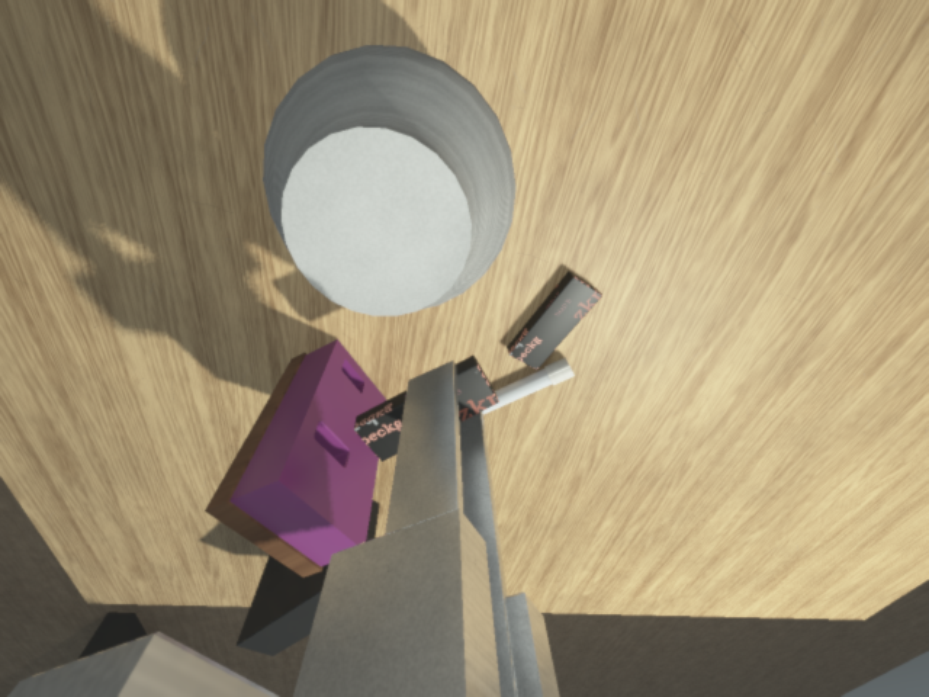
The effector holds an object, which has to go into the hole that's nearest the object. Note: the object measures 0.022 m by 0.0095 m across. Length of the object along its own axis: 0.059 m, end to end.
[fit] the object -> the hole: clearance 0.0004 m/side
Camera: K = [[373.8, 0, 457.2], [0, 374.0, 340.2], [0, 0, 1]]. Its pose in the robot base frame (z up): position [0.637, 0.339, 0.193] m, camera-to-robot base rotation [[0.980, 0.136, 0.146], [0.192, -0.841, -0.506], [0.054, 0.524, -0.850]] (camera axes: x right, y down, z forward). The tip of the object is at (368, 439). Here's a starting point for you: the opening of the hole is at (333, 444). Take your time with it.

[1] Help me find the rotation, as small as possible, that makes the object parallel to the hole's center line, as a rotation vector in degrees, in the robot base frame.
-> [4, -5, 0]

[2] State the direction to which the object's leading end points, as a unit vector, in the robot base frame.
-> [-0.78, -0.61, 0.11]

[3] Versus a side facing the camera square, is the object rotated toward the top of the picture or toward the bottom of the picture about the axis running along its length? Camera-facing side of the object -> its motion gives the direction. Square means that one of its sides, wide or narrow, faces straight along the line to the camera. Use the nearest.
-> Down

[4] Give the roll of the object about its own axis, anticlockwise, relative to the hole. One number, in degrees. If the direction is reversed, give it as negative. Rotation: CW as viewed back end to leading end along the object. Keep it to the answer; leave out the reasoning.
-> -3

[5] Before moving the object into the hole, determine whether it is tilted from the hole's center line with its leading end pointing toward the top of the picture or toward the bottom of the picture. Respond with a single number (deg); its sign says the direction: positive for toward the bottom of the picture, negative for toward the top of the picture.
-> 4

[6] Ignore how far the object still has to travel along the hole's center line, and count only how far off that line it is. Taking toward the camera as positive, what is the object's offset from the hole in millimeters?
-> 5.4 mm

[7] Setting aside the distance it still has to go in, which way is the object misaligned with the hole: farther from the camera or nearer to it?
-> Nearer

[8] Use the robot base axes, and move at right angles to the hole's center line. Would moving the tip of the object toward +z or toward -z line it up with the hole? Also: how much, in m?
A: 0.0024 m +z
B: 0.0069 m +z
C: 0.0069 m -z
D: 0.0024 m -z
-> C

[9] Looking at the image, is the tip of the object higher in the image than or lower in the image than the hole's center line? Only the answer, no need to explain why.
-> Lower

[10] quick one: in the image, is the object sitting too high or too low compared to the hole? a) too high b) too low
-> b

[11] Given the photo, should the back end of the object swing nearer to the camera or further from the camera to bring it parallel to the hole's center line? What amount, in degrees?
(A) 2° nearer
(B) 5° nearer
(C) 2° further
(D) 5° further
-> B

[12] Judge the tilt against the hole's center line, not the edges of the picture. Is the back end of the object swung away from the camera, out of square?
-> Yes
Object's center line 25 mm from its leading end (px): (418, 414)
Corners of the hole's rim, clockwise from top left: (320, 421), (349, 450), (345, 467), (314, 437)
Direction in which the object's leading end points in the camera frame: [-0.88, 0.47, 0.10]
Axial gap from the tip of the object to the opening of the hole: 0.0209 m
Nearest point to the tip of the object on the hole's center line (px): (370, 428)
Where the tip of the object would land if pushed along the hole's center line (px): (329, 456)
